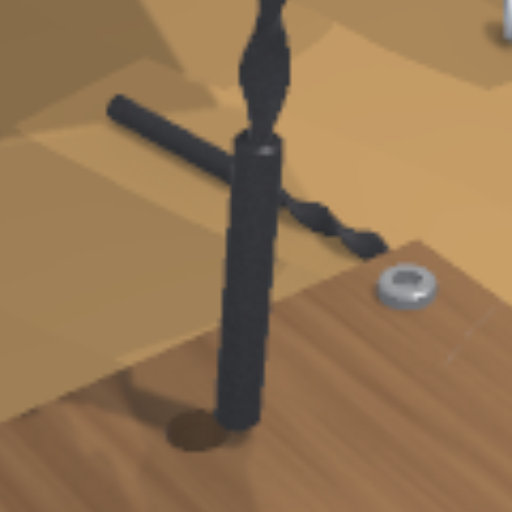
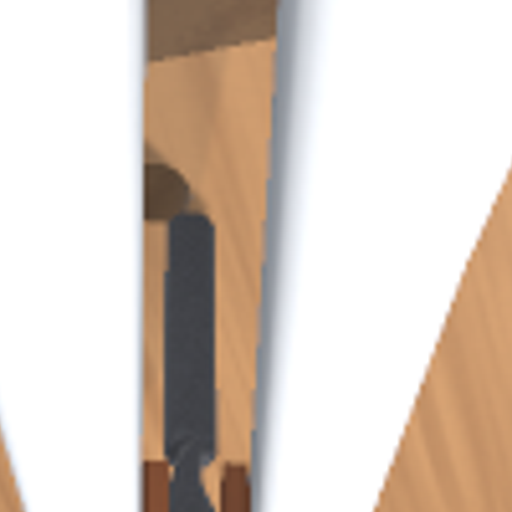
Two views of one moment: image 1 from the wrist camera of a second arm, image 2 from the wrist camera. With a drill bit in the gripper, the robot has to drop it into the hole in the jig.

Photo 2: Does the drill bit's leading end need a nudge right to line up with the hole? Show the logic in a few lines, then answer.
Leading end at (190, 229), hole at (155, 193)
Gap along the axis ≈ 1.4 mm
Pushed straight in, it lands at (192, 216)
Its miss has a component of 40.7 px right
Scale that way ≈ 14.7 px/mm
Offset = 40.7 / 14.7 = 2.8 mm
=> no
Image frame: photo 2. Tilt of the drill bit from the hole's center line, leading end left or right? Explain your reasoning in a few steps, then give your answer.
Leading end at (190, 229)
20 mm back along its center line: (190, 422)
If it were straight, that would be at (154, 422)
The difference has a component of 34.4 px right
At about 15.79 px/mm, that's 34.4 / 15.79 = 2.2 mm
Its back end leans asin(2.2 / 20) = 6° that way, so its leading end points left
=> left
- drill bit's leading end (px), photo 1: (237, 420)
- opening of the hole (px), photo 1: (198, 430)
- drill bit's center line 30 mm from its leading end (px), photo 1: (266, 40)
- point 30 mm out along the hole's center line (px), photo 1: (172, 64)
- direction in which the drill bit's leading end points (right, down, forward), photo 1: [-0.10, 0.81, 0.57]
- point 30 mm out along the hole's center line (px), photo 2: (96, 491)
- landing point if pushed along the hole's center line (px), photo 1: (237, 435)
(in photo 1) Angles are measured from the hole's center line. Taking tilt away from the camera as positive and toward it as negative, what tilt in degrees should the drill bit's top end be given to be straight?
-2°
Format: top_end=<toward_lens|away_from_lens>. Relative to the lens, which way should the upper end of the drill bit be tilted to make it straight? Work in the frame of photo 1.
top_end=toward_lens
